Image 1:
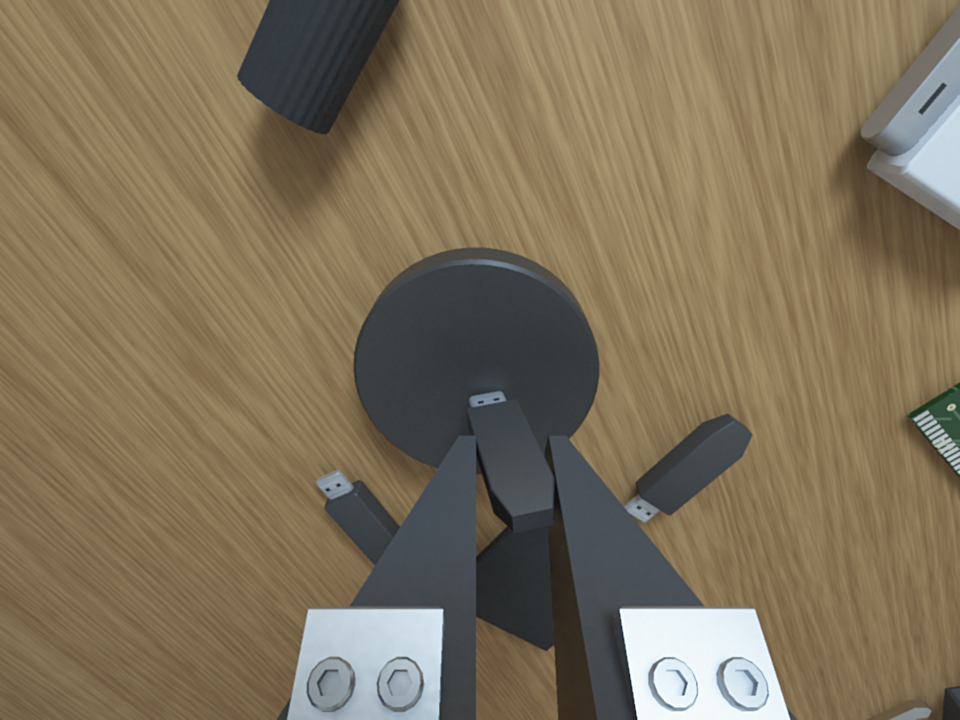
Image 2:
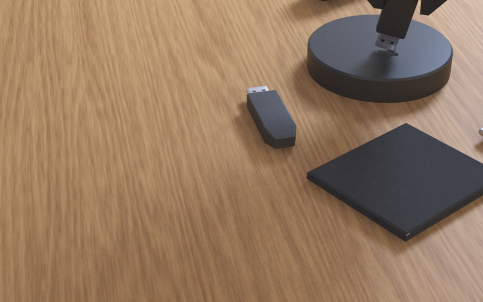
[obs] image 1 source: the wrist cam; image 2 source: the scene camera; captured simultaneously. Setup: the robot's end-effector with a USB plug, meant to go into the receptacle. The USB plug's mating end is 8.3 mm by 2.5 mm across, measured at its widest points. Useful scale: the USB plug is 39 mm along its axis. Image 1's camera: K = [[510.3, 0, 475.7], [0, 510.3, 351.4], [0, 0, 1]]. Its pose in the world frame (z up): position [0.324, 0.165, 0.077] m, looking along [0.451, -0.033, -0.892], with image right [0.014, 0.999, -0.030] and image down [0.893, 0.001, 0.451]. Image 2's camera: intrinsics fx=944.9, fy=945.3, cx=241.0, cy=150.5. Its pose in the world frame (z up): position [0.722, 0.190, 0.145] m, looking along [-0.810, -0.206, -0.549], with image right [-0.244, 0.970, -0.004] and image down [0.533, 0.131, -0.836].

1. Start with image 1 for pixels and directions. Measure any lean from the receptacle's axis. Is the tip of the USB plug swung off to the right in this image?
No.
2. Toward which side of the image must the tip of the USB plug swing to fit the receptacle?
Right
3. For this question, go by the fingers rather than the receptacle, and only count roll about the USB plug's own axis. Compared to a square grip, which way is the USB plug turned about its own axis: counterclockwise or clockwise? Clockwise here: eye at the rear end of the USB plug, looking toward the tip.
counterclockwise
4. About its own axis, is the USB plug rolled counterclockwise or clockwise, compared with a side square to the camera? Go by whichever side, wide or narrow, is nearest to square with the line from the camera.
clockwise
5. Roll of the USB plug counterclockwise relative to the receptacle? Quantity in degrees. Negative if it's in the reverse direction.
+10.8
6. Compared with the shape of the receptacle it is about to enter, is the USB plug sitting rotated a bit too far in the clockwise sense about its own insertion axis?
No
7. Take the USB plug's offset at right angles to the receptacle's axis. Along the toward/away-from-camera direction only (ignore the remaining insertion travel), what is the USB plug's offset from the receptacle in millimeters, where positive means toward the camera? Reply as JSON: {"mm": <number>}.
{"mm": 2.6}
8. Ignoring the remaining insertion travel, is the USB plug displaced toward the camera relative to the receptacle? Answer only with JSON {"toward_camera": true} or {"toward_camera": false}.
{"toward_camera": true}
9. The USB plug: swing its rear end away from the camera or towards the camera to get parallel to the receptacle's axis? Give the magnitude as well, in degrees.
towards, 1.0°
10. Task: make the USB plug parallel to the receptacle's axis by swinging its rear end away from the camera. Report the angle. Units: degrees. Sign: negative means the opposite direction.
-1.0
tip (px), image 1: x=486, y=397
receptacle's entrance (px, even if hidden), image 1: x=491, y=404
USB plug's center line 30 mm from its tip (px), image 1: x=519, y=485
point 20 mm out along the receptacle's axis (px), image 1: x=491, y=458
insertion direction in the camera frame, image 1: [0.03, -0.45, 0.89]
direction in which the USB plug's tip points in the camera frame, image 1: [-0.19, -0.46, 0.87]
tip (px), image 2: x=384, y=47
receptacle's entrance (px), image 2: x=387, y=53
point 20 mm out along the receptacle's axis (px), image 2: x=391, y=5
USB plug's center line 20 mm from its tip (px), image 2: x=400, y=3
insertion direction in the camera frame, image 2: [0.00, 0.84, 0.55]
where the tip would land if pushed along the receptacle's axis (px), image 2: x=384, y=49
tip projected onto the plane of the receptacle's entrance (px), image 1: x=486, y=395
